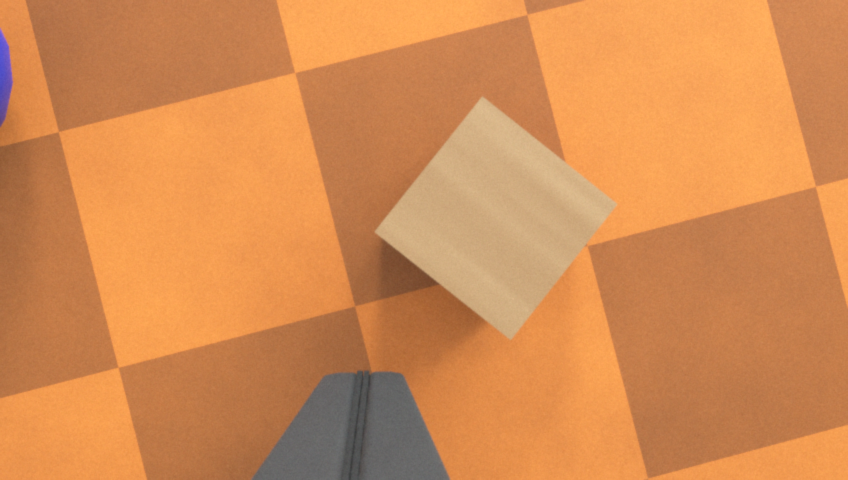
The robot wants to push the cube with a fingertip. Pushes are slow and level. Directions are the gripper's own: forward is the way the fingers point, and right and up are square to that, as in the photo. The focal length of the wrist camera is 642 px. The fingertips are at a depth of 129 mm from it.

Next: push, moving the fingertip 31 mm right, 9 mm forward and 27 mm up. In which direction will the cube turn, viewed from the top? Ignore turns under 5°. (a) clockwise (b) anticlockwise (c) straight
b

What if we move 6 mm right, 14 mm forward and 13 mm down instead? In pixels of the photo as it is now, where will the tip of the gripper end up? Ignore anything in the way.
(394, 399)

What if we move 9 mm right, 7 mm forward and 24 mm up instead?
(406, 254)
